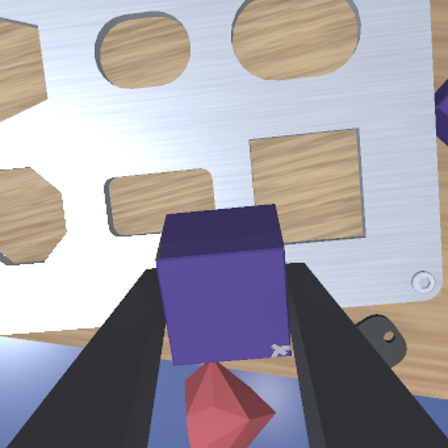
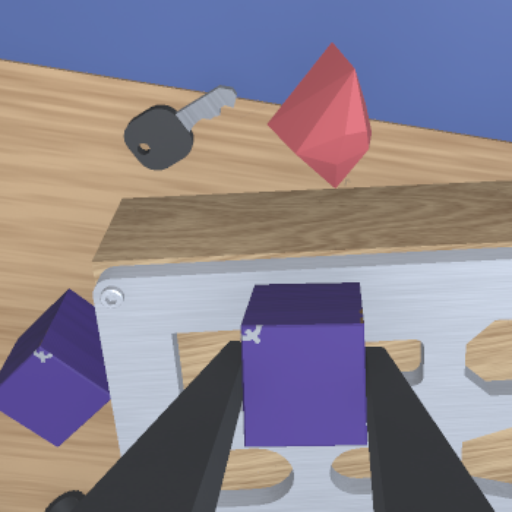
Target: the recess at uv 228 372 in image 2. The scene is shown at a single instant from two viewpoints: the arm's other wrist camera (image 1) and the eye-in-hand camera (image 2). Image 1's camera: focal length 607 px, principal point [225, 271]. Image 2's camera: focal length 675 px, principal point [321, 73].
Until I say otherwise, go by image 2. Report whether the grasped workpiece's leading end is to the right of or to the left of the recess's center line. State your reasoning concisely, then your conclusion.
Leading end at [308, 334], recess at [228, 372]
Gap along the axis ≈ 5.1 mm
Pushed straight in, it lands at [308, 322]
Its miss has a component of 76.9 px to the right
Scale that way ≈ 3.48 px/mm
Offset = 76.9 / 3.48 = 22.1 mm
So: Right

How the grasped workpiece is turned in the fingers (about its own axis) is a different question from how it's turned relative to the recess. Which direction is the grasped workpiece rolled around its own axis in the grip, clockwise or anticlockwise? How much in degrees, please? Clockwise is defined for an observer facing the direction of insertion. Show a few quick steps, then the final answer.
Across its leading end, its midline runs from [258, 335] to [359, 333]
Square in the fingers, that would run from [258, 332] to [359, 336]
So it's rolled about 3° anticlockwise
So: Anticlockwise, 3°

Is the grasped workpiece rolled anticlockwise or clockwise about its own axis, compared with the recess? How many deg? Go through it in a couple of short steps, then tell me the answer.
Across its leading end, its midline runs from [258, 335] to [359, 333]
Matched to the recess, that would run from [258, 335] to [359, 333]
So it's rolled about 0°
So: 0°

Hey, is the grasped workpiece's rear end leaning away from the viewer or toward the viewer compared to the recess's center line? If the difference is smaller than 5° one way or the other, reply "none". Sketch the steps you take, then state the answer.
If it were straight, the grasped workpiece would be seen about 41° from end-on
It's seen about 23° from end-on
Its rear end leans 41 - 23 = 18° toward the viewer, so its leading end points away from the viewer
So: Toward

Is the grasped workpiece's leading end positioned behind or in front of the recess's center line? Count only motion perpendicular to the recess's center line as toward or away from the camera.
In front

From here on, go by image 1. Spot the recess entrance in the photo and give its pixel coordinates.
[307, 188]

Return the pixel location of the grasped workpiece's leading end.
[226, 257]

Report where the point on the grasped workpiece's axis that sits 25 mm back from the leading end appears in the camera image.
[226, 301]

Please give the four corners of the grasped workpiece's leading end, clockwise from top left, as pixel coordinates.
[168, 214], [273, 204], [280, 297], [182, 306]

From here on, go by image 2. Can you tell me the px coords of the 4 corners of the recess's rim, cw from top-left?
[171, 333], [277, 327], [282, 409], [182, 415]

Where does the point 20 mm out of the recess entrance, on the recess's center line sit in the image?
[221, 429]

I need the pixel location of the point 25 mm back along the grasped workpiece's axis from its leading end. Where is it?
[304, 378]

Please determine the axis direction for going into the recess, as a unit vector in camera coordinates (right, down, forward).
[-0.03, -0.33, 0.94]

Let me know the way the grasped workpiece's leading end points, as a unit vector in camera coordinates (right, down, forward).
[0.02, -0.03, 1.00]

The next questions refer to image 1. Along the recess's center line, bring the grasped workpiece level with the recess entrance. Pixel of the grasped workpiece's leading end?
[227, 255]
